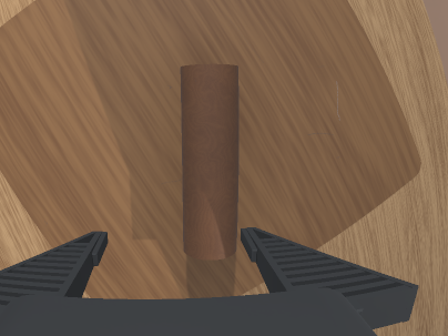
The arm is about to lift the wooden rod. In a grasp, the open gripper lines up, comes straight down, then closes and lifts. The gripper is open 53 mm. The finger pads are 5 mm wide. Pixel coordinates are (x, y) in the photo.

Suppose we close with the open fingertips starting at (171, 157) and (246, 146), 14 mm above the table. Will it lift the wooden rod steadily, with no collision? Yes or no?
Yes
